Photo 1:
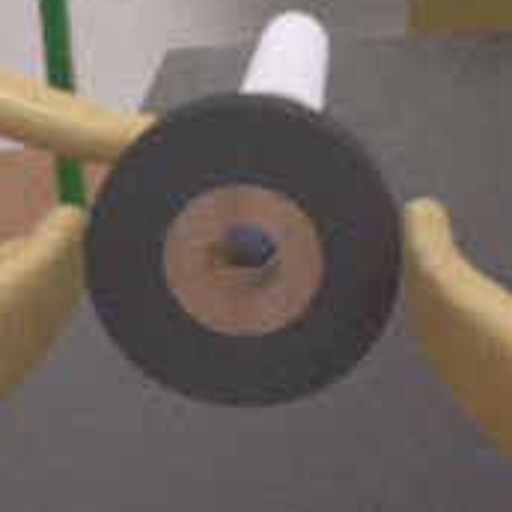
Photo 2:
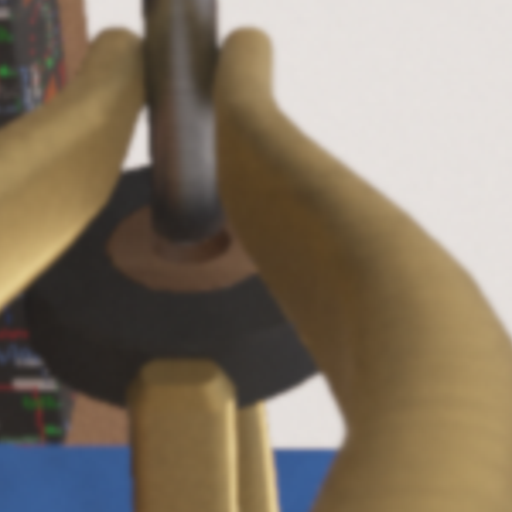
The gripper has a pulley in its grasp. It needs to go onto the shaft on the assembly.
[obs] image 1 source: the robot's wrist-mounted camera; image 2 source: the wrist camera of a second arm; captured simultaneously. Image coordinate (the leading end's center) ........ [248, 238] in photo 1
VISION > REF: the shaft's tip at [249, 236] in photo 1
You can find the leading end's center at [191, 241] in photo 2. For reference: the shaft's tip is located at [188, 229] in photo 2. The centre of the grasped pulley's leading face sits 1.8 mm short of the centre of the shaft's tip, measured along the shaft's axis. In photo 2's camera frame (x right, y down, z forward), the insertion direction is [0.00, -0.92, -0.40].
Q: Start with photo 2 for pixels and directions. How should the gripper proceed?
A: It's lined up and straight, so slide it straight on.
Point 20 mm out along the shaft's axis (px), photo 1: [237, 287]
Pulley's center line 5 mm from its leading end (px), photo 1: [245, 250]
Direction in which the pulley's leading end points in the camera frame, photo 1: [-0.01, -0.24, 0.97]
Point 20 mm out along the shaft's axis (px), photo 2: [193, 363]
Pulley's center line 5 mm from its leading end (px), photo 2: [192, 276]
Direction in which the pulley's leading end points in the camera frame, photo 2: [0.00, -0.92, -0.40]
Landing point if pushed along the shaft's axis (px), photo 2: [190, 229]
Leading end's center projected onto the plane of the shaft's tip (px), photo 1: [249, 234]
